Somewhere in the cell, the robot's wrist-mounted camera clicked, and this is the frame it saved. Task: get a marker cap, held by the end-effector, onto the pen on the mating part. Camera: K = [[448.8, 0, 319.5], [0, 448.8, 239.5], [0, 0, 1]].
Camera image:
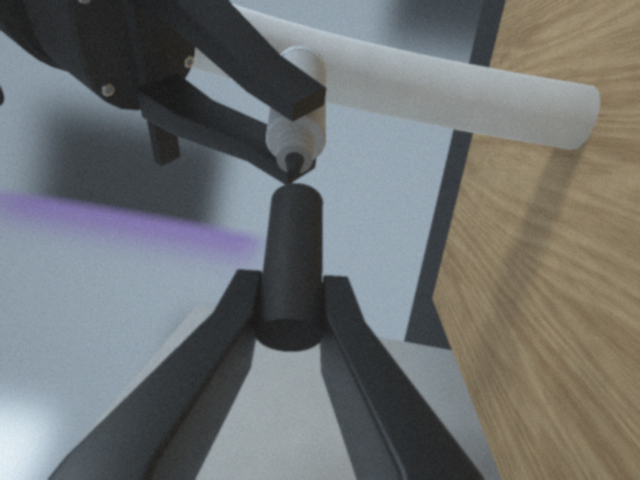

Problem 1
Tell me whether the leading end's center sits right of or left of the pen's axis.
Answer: right

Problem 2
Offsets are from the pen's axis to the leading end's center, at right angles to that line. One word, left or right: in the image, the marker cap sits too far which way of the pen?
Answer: right

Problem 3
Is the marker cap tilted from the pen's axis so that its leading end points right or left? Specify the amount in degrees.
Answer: right, 0.2°

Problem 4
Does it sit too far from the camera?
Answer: Yes.

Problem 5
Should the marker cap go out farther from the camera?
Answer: No
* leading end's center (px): (297, 201)
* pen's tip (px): (293, 173)
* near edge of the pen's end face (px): (293, 168)
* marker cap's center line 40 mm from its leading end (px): (289, 326)
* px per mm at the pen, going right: 3.5
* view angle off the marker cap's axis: 43.9°
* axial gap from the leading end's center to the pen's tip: 6.5 mm
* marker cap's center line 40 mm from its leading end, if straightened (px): (289, 326)
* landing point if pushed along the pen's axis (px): (298, 186)
